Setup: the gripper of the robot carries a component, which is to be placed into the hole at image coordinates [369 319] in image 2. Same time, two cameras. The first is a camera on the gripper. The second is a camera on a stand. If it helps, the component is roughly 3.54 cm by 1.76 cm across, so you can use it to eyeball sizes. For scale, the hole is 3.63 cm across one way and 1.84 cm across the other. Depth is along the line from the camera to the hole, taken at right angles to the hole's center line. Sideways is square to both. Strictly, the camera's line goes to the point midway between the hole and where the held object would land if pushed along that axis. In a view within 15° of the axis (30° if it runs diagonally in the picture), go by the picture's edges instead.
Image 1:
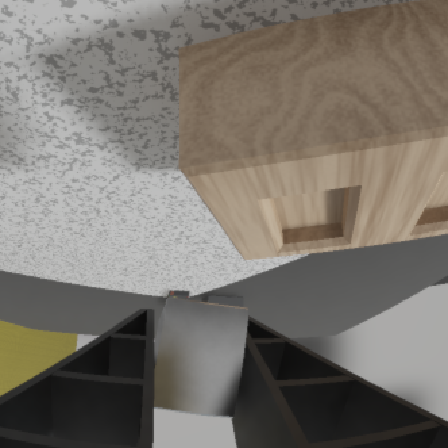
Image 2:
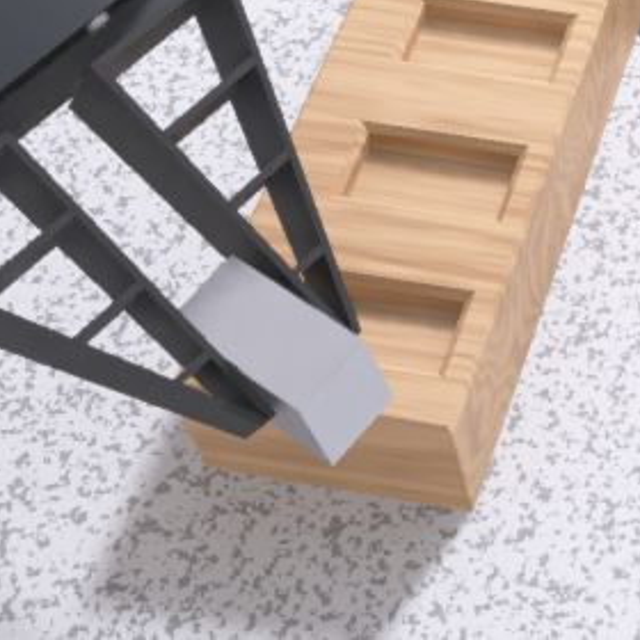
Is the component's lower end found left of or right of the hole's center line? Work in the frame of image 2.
left

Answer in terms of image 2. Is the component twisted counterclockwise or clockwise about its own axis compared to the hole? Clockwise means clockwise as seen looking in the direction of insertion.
clockwise

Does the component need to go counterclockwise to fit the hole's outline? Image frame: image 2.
Yes

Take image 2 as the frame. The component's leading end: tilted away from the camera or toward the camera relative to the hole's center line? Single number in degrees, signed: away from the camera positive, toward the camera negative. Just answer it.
+2.3

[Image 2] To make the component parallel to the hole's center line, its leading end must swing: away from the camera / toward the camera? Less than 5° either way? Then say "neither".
neither

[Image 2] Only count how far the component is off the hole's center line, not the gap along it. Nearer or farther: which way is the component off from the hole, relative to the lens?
Nearer

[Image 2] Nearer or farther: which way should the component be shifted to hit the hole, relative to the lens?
Farther

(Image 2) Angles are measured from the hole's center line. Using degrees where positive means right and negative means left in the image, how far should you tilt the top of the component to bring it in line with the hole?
5.7°

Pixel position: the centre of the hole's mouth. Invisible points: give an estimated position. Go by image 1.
[312, 226]

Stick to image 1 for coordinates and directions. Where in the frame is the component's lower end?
[196, 315]

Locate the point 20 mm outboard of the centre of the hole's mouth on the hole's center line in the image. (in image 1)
[318, 306]

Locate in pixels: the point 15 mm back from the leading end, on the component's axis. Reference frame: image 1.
[187, 373]

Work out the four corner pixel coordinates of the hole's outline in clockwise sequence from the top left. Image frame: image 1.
[267, 202], [352, 190], [344, 243], [283, 250]

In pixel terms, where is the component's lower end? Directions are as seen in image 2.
[299, 387]

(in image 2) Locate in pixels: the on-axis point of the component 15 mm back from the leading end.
[277, 351]

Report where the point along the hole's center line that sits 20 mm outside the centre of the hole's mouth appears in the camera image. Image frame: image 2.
[352, 265]

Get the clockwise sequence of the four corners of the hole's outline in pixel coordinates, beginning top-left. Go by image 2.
[303, 272], [463, 297], [437, 369], [272, 342]

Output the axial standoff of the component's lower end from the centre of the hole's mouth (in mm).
20.4

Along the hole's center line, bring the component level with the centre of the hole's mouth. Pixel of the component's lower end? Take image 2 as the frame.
[319, 441]

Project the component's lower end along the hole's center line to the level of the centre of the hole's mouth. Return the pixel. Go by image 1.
[199, 238]

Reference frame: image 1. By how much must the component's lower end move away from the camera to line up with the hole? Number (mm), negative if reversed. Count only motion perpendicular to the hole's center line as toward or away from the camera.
-4.3

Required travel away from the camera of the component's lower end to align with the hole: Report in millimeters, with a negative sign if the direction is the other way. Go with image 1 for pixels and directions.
-4.3

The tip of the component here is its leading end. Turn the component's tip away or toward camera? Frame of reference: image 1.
toward
